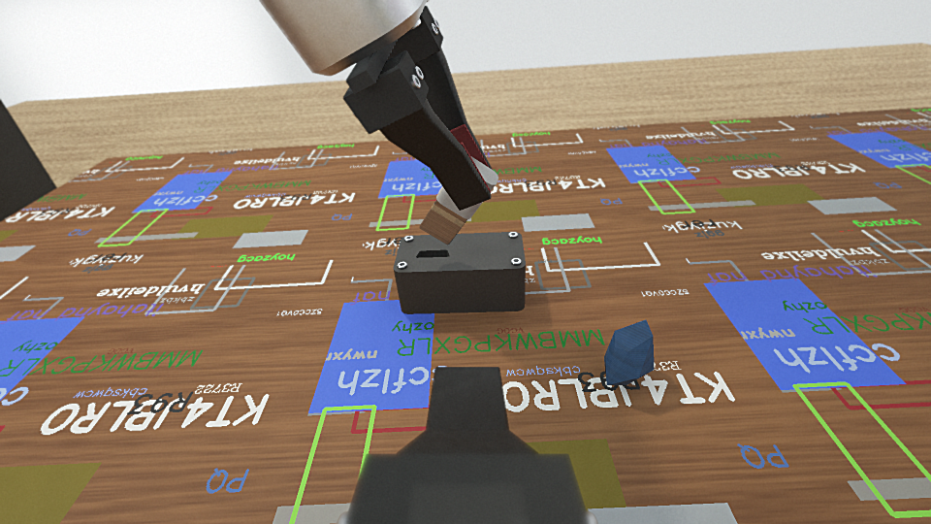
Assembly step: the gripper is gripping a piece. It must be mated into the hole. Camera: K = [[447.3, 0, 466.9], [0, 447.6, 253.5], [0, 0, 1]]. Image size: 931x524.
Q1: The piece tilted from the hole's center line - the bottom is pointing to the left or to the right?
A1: Left
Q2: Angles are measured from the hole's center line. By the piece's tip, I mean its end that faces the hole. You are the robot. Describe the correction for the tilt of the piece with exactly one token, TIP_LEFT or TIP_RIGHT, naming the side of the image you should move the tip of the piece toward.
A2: TIP_RIGHT
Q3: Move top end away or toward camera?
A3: away
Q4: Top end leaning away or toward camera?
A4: toward
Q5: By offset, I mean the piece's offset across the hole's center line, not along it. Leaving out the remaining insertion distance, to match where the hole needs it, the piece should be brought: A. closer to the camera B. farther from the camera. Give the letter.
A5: B
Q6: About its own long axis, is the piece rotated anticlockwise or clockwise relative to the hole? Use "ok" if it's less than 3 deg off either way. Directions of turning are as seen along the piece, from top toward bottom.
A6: Clockwise
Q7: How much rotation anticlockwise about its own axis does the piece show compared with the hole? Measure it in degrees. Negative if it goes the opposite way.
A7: -10
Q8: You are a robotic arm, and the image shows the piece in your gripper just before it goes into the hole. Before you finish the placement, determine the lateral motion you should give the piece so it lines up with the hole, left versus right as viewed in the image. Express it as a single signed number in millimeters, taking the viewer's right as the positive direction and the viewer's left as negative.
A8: -2.6 mm
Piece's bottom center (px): (435, 233)
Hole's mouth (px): (433, 253)
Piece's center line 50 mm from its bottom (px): (478, 170)
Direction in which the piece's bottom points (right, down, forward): [-0.49, 0.61, 0.62]
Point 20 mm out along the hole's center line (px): (429, 225)
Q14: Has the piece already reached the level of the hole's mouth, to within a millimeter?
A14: No
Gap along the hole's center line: 17.6 mm
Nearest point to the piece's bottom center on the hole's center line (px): (430, 229)
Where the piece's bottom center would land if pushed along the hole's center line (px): (438, 258)
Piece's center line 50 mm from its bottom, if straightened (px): (425, 151)
